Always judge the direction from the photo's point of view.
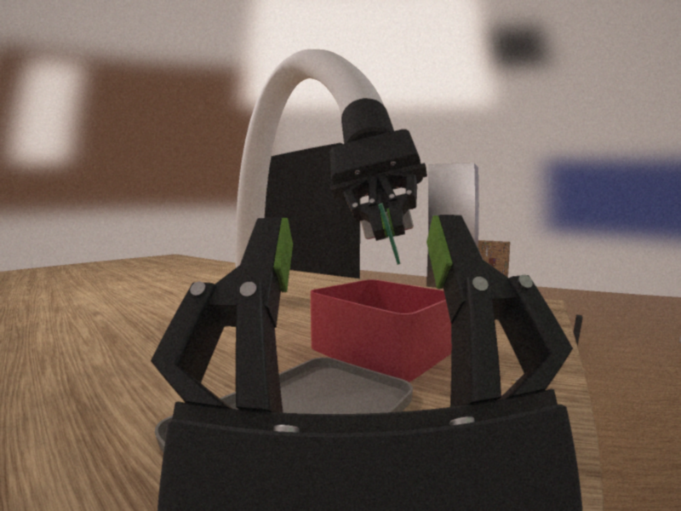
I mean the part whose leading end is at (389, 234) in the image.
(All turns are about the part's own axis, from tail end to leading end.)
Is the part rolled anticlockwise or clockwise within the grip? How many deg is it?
anticlockwise, 5°
